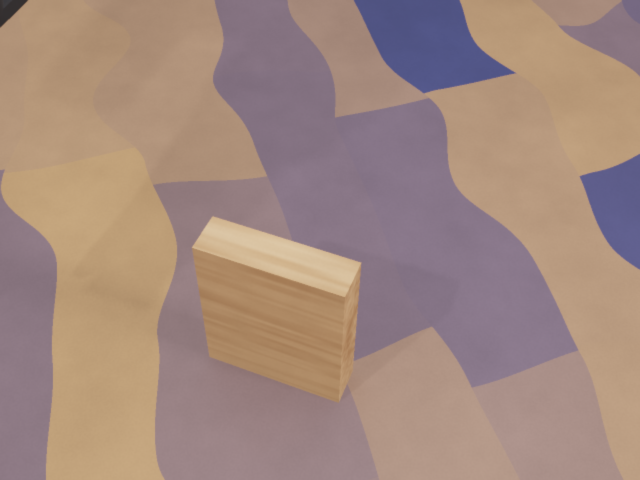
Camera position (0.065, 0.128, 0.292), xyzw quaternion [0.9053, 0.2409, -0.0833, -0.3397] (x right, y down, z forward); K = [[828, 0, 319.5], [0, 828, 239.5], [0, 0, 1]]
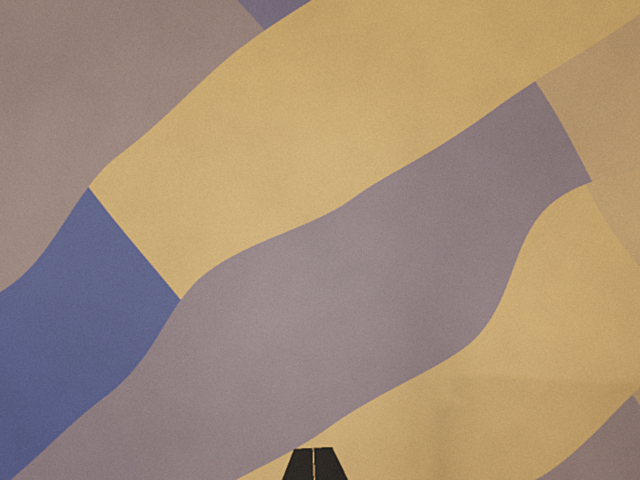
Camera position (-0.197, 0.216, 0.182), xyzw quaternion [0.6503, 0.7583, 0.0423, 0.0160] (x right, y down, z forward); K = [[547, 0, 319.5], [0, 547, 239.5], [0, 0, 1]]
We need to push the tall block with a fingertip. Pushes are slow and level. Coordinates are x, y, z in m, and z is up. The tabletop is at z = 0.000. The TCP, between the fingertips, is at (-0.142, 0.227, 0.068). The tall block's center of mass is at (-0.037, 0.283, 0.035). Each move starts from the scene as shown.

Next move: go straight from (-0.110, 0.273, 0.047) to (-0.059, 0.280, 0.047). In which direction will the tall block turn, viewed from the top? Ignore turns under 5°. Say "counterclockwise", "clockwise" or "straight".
straight

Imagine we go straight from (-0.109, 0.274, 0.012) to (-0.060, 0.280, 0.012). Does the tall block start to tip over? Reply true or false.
false

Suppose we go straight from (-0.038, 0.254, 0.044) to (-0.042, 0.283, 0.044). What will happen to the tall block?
It starts to tip over.

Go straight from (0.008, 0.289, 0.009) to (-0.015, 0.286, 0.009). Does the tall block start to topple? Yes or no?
No

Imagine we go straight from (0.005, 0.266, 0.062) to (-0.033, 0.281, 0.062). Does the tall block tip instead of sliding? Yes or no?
Yes
